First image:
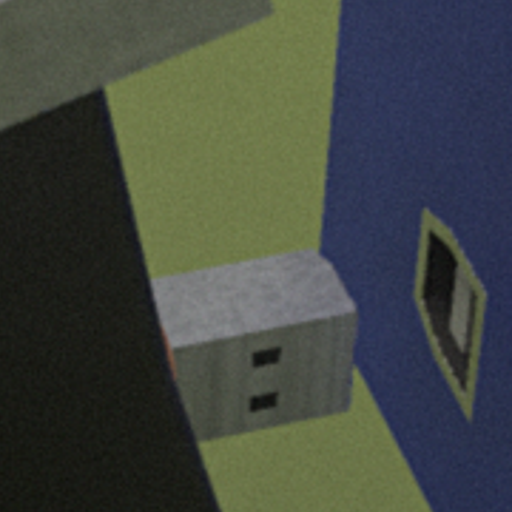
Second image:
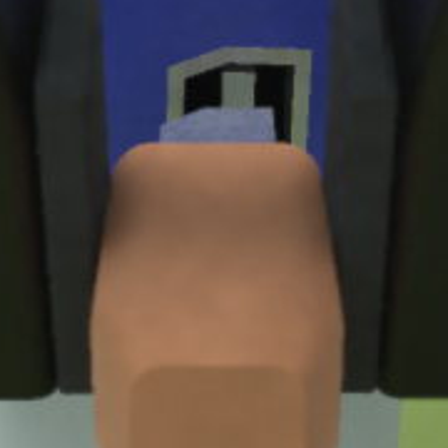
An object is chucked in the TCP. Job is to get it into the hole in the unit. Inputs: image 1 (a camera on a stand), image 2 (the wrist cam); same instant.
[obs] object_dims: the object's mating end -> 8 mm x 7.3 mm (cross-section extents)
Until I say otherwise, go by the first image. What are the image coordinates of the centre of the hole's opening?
x=448, y=305
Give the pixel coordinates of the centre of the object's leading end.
x=334, y=321
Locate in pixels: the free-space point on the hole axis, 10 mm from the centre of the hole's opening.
x=291, y=337
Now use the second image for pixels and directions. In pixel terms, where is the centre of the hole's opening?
x=237, y=120
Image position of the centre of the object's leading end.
x=216, y=164
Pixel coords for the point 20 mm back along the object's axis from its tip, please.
x=217, y=282
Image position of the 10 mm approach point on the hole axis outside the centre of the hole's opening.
x=239, y=169
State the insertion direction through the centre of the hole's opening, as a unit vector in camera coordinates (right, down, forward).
[-0.02, -0.44, 0.90]
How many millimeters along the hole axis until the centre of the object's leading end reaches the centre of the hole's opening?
7 mm
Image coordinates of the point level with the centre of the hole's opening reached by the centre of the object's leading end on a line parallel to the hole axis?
x=216, y=131
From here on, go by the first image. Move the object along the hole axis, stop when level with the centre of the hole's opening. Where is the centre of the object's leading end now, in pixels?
x=439, y=300
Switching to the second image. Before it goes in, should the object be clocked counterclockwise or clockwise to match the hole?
clockwise
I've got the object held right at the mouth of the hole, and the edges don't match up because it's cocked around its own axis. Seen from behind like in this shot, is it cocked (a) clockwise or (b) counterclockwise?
b
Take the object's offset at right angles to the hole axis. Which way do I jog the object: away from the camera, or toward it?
toward
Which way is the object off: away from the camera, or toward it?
away
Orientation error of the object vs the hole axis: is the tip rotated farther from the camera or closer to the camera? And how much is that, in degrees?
0°
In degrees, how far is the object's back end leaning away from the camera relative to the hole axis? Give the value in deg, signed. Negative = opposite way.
0
